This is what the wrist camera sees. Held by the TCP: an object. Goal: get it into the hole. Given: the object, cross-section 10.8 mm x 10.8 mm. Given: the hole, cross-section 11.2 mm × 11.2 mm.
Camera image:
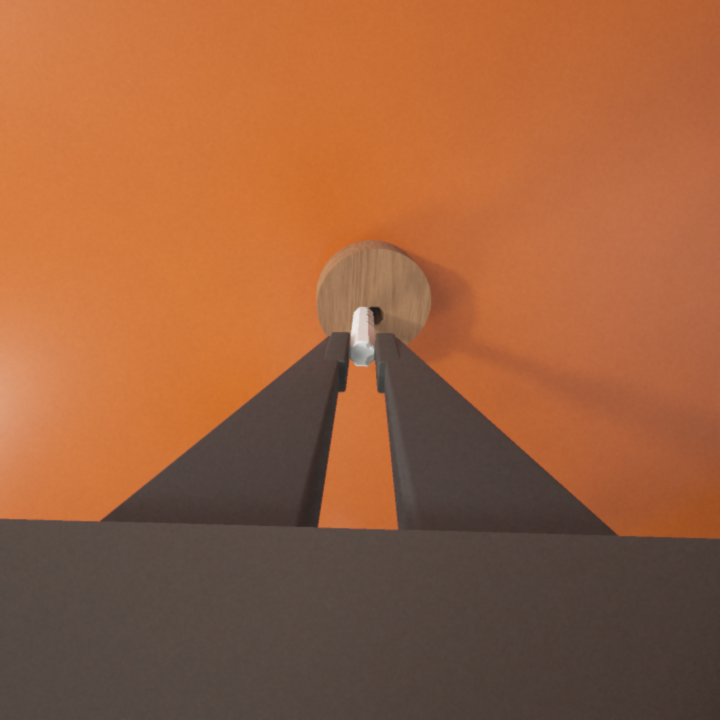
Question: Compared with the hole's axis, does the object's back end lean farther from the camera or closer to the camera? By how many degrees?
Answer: Closer, 13°
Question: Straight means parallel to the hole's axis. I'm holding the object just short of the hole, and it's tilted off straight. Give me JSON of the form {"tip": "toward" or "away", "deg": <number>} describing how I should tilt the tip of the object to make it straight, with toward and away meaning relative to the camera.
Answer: {"tip": "toward", "deg": 13}
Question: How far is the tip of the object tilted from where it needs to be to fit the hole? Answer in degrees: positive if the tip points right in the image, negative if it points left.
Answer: +3°
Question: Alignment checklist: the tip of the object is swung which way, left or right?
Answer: right
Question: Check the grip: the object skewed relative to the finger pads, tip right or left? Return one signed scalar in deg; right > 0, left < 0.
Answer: 0
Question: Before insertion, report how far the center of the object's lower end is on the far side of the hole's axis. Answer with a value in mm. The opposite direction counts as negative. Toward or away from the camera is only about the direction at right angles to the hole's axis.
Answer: -3
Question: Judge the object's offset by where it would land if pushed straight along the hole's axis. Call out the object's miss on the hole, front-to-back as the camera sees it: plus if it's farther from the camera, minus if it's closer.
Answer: -3 mm
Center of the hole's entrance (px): x=374, y=316
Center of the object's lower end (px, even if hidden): x=363, y=316
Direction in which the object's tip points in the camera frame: [0.01, -0.33, 0.95]
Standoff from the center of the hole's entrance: 1 mm
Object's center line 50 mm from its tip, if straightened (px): x=375, y=359
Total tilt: 13°
